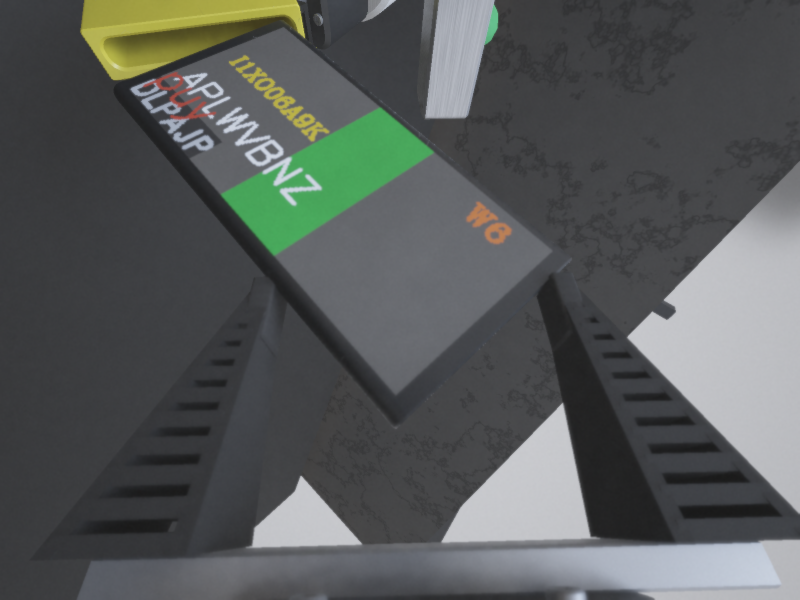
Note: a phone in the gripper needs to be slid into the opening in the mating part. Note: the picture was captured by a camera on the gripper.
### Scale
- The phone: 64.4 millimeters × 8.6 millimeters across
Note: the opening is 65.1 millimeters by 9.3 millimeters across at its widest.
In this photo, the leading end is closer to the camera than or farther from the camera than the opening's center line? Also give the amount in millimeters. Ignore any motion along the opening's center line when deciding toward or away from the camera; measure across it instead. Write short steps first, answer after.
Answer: Leading end at [210, 61], opening at [206, 42]
Gap along the axis ≈ 13.6 mm
Pushed straight in, it lands at [205, 42]
Its miss has a component of 0.7 px closer to the camera
Scale that way ≈ 3.22 px/mm
Offset = 0.7 / 3.22 = 0.2 mm
Final answer: closer, 0.2 mm
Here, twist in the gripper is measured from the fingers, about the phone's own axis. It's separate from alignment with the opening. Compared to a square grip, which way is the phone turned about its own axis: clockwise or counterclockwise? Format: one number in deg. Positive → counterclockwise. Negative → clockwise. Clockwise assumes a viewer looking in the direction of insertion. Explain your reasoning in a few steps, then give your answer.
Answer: Across its leading end, its midline runs from [119, 98] to [286, 30]
Square in the fingers, that would run from [124, 105] to [284, 22]
So it's rolled about 5° clockwise
Final answer: -5
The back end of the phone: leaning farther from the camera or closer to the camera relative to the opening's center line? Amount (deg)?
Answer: farther, 1°
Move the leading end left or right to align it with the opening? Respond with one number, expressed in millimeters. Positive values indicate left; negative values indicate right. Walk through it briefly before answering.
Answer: Leading end at [210, 61], opening at [206, 42]
Gap along the axis ≈ 13.6 mm
Pushed straight in, it lands at [205, 42]
Its miss has a component of 0.1 px left
Scale that way ≈ 3.08 px/mm
Offset = 0.1 / 3.08 = 0.0 mm
Final answer: 0.0
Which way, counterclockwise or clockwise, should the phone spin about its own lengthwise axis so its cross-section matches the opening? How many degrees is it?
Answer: clockwise, 1°
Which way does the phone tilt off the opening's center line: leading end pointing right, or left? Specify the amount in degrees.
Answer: left, 22°
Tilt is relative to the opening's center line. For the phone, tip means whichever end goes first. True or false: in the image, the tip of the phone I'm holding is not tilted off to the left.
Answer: False
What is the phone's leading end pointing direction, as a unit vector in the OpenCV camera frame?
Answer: [-0.67, -0.69, 0.26]
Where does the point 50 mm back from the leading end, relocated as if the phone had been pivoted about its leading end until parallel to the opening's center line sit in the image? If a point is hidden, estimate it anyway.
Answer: [229, 152]
